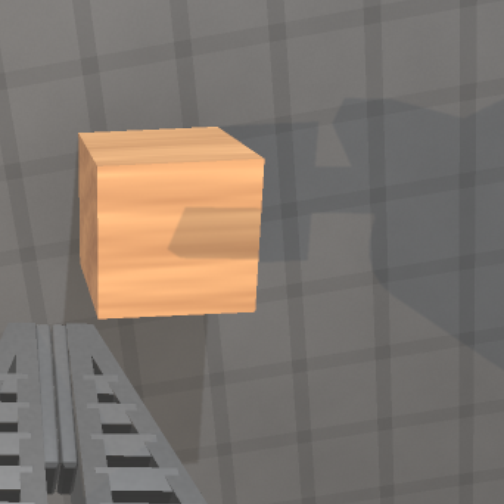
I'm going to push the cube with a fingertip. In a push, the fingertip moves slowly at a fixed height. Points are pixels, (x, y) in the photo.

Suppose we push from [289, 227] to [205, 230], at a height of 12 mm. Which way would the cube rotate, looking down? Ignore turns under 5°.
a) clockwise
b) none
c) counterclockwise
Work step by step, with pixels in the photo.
In the photo, it goes mostly left.
The center of mass is at [161, 216]. Projected to the push's height, it's at [154, 206].
The push's line passes below the center of mass.
Pushing left, below the center of mass, turns it clockwise.
Answer: a
